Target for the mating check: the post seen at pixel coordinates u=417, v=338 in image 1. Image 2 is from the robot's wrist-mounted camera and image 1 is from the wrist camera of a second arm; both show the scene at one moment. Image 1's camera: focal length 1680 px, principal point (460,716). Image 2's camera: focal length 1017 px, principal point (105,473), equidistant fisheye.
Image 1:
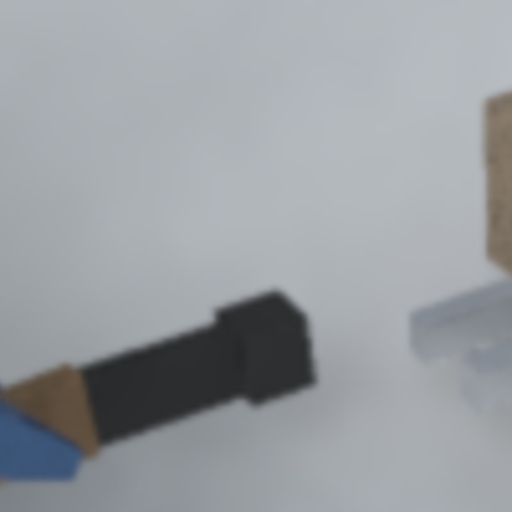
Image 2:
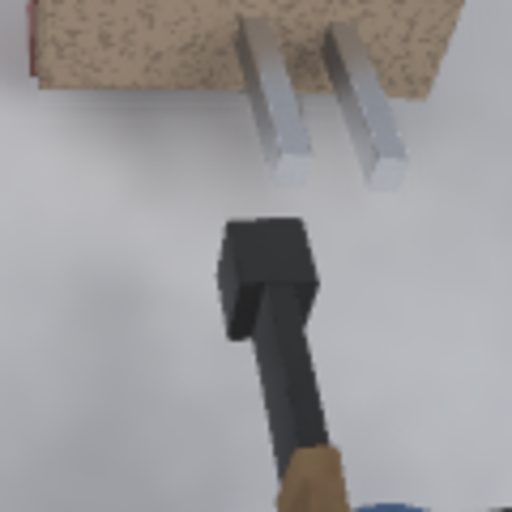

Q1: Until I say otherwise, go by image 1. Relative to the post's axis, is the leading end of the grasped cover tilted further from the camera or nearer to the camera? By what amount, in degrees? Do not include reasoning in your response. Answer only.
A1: 0°

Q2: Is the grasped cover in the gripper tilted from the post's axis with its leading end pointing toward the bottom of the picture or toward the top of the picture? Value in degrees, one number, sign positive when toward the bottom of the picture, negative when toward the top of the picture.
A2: 0

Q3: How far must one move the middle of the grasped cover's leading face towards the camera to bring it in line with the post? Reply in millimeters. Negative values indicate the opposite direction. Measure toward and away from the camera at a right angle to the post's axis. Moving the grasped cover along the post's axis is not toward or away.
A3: 5.4

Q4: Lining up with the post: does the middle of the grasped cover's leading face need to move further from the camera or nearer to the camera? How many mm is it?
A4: 5.4 mm nearer
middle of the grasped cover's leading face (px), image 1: (298,336)
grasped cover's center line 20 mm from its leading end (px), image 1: (162,383)
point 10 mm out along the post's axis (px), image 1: (353,361)
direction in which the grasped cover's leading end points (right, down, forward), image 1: [0.86, -0.38, 0.35]
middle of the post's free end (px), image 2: (292,172)
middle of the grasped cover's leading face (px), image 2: (258,247)
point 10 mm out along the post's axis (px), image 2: (308,228)
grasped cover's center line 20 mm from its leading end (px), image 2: (288,387)
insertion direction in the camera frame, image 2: [-0.08, -0.88, 0.46]
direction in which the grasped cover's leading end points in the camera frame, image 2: [-0.08, -0.88, 0.46]
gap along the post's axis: 14.4 mm
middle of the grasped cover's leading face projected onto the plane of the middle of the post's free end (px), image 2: (238,163)
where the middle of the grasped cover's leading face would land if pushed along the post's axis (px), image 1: (390,305)
